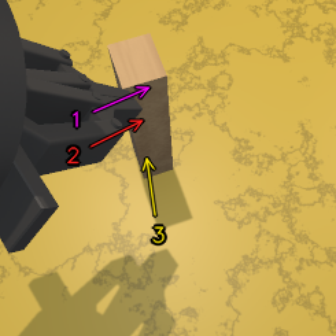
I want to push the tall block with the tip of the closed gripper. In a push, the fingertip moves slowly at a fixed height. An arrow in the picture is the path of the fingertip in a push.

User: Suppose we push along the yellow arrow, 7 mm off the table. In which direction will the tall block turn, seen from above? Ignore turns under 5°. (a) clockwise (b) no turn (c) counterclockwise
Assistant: a
